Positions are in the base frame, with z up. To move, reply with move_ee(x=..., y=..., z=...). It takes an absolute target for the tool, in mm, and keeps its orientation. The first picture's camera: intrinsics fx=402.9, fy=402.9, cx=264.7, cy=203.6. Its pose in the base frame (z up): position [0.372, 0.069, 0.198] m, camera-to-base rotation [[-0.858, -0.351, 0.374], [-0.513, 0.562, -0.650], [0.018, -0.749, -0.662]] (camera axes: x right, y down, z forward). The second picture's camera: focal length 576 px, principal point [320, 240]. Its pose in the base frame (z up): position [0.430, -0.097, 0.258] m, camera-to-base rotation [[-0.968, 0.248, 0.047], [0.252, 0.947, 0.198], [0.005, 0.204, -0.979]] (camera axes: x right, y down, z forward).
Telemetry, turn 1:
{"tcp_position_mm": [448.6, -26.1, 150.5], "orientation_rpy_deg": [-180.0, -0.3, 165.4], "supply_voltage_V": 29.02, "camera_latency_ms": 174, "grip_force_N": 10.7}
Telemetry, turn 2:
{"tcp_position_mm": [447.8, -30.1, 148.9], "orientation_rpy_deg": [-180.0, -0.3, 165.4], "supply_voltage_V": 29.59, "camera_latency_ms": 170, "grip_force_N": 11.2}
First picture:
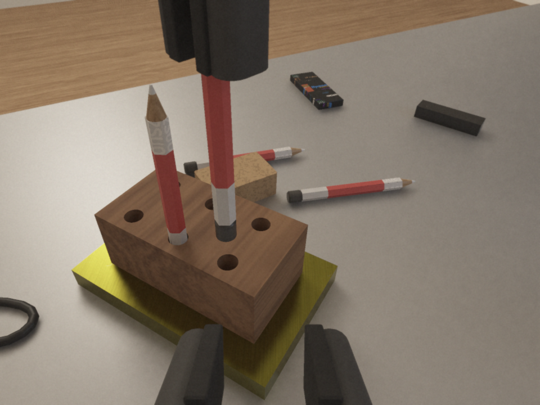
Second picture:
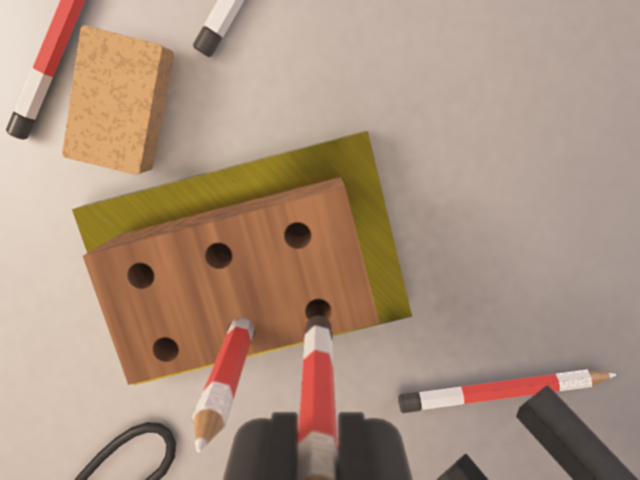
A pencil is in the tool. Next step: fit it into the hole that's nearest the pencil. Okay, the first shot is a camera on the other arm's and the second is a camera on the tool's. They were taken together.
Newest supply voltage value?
29.59 V
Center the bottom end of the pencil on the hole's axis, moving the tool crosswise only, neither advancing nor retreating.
move_ee(x=447.9, y=-29.9, z=148.9)
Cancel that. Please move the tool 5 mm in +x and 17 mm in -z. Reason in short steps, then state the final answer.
Now at [447.8, -30.1, 148.9]
Move by [5.0, 0.0, -17.0]
x: 447.8 + 5.0 = 452.8
y: -30.1 + 0.0 = -30.1
z: 148.9 - 17.0 = 131.9
Final answer: move_ee(x=452.8, y=-30.1, z=131.9)
